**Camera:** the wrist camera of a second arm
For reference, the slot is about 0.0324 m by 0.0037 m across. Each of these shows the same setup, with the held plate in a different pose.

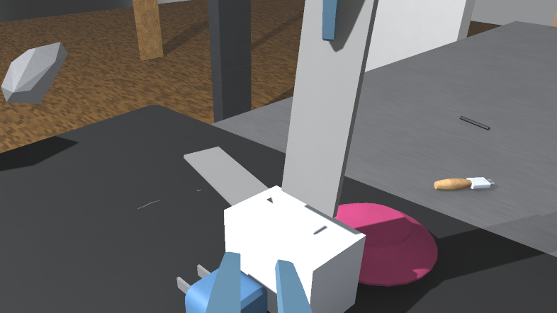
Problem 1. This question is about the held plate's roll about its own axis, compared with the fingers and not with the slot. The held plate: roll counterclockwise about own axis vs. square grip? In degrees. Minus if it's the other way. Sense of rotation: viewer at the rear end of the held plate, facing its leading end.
-29.0
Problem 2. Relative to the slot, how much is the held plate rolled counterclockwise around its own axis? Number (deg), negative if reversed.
0.9
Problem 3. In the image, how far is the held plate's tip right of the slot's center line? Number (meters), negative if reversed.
0.0075
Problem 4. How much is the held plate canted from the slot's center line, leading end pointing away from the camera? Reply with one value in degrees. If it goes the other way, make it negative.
-5.3

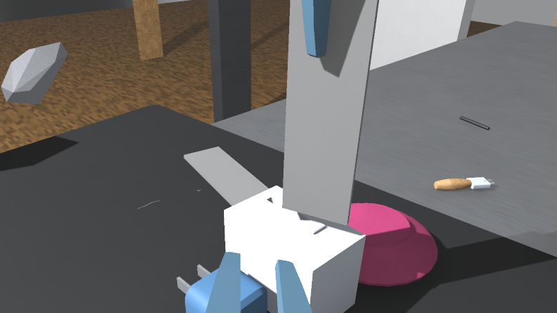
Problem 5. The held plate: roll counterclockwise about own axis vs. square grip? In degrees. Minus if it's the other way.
21.4
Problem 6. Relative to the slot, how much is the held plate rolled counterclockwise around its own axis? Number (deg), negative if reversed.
21.4
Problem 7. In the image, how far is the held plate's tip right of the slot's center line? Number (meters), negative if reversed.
0.0111
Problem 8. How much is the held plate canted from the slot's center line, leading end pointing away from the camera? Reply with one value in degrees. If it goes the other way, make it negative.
0.0

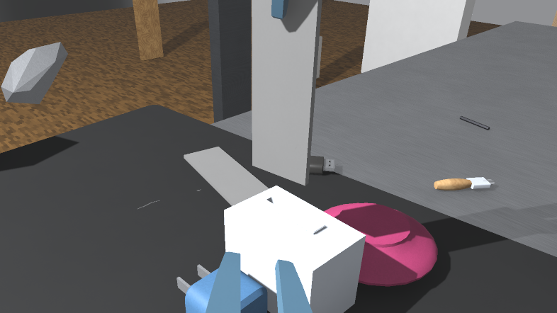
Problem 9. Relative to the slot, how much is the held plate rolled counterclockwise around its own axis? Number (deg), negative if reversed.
10.0
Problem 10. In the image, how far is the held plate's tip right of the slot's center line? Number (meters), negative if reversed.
-0.0067
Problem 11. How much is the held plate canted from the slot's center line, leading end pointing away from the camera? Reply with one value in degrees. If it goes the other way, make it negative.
0.0

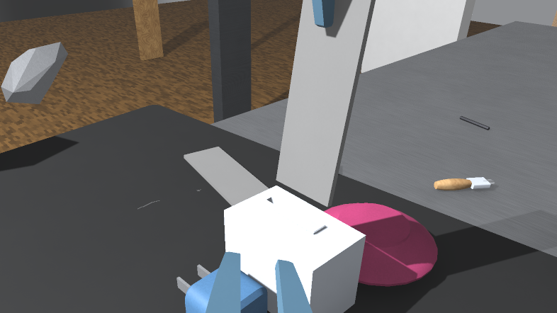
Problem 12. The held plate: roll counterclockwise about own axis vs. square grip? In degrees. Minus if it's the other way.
0.0
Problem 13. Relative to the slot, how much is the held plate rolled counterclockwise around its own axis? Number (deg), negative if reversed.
1.7
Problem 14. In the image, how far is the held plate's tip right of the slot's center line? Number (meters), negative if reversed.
0.0047
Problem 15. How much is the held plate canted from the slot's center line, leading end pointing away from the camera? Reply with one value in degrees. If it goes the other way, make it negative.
-6.5

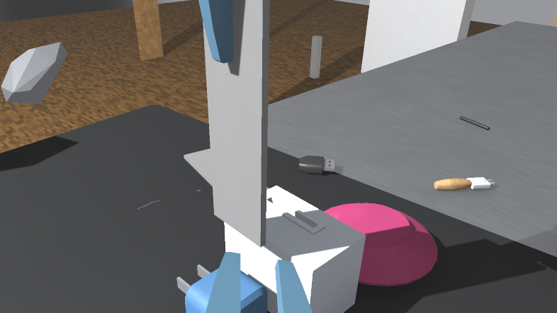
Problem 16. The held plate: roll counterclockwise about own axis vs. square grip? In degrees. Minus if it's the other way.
0.0
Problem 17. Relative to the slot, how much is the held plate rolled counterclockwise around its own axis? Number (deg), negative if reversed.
0.0
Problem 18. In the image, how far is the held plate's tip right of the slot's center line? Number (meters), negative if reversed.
-0.0242
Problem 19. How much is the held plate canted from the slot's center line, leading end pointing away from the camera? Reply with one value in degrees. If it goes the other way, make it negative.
0.0

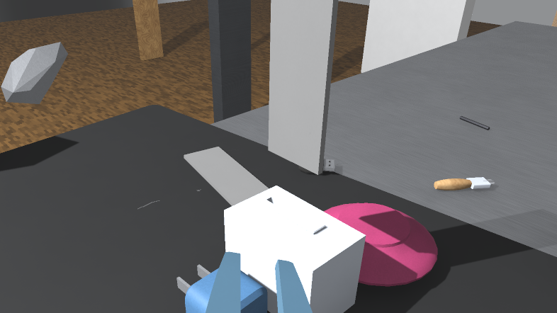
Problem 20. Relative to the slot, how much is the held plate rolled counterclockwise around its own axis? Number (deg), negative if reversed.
0.0
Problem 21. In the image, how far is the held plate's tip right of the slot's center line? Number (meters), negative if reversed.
0.0000
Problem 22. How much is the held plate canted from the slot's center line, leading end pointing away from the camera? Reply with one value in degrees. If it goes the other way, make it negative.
0.0

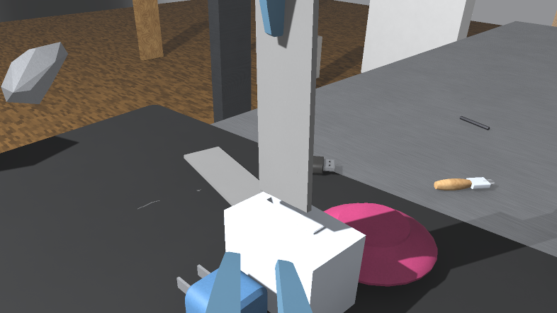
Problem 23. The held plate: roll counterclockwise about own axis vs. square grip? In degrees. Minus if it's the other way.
7.8
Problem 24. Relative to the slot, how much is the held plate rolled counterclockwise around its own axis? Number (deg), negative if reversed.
-0.6
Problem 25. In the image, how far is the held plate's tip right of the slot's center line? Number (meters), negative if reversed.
-0.0038
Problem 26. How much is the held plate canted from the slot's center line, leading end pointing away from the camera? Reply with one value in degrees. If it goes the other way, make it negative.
-5.0

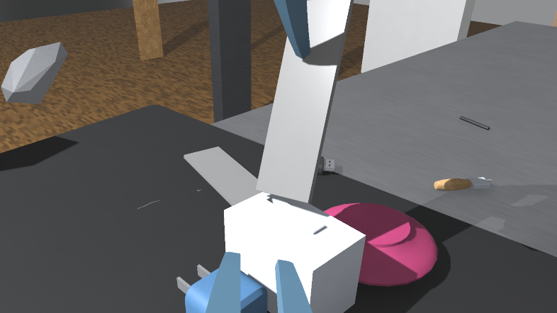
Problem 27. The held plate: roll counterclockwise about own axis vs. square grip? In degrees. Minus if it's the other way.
25.6
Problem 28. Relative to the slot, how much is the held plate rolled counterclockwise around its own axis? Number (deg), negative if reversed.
7.9
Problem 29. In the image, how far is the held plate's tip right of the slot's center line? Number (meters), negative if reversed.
-0.0049
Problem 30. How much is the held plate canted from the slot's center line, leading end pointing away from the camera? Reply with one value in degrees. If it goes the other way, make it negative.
-29.0
